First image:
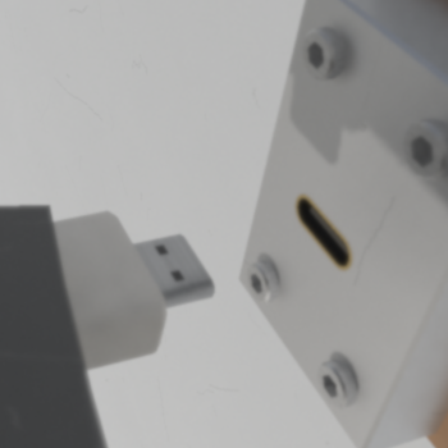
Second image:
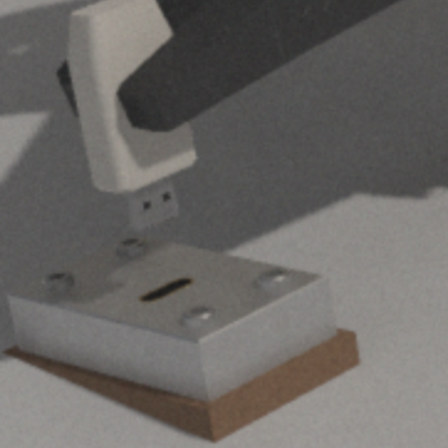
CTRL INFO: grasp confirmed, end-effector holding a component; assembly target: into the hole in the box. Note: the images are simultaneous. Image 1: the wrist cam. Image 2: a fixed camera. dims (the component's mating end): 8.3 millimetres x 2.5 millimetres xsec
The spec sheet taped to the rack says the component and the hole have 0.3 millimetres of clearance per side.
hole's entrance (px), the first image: (322, 231)
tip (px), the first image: (196, 264)
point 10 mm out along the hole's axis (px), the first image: (233, 253)
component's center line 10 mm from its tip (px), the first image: (106, 284)
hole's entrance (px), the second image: (166, 290)
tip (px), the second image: (155, 222)
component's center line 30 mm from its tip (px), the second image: (114, 18)
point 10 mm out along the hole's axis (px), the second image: (155, 225)
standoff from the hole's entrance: 12 mm
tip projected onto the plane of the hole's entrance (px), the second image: (169, 300)
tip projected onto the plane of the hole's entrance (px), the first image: (300, 238)
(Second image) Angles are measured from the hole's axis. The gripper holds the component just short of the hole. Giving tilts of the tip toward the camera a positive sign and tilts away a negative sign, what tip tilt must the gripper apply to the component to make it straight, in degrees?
-2°
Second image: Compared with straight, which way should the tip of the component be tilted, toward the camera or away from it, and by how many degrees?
Away from the camera, 2°
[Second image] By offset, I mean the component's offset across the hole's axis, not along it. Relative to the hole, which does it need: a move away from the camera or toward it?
away
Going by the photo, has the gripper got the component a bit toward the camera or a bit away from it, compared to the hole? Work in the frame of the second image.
A bit toward the camera, 5 mm.
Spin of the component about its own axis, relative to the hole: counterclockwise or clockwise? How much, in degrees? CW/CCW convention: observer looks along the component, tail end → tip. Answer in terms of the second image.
clockwise, 1°
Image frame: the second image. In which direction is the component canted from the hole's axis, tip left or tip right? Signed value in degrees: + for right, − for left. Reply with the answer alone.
+1
